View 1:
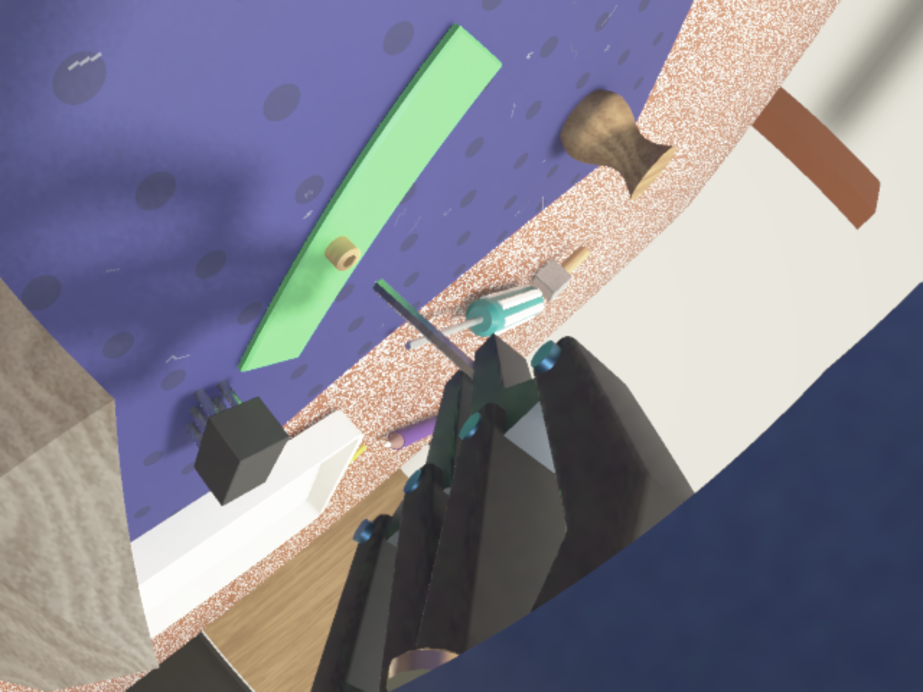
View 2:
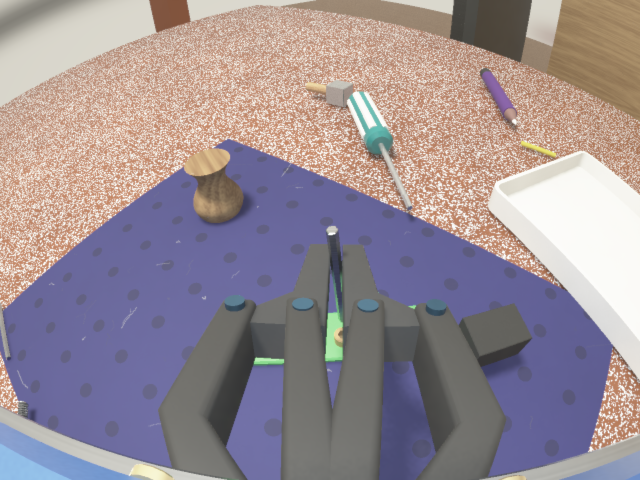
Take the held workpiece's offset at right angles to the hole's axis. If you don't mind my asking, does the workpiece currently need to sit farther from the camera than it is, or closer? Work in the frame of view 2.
closer
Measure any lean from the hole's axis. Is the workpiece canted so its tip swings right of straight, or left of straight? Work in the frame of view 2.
Right
